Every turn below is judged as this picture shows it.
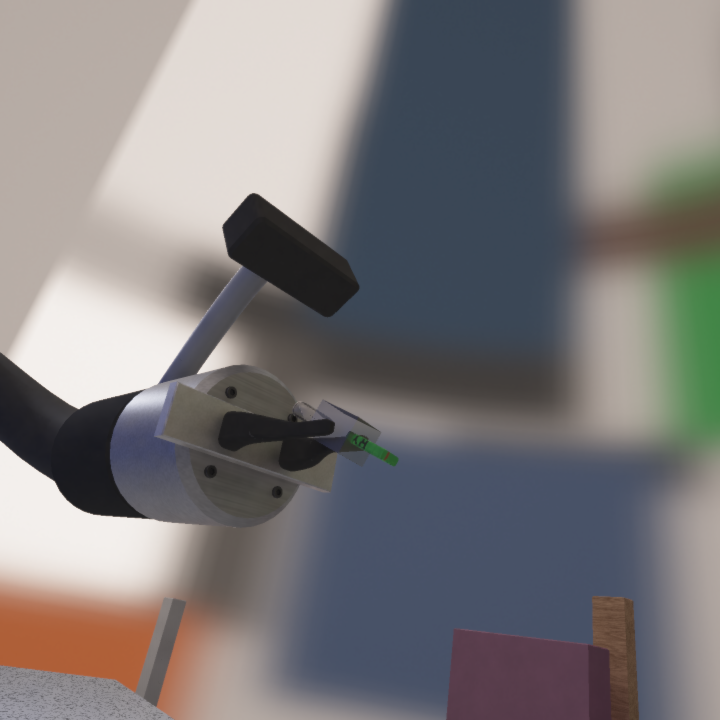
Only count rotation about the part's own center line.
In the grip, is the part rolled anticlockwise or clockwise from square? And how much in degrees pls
5.6° clockwise

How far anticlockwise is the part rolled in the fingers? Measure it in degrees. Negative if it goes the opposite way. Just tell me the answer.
-5.6
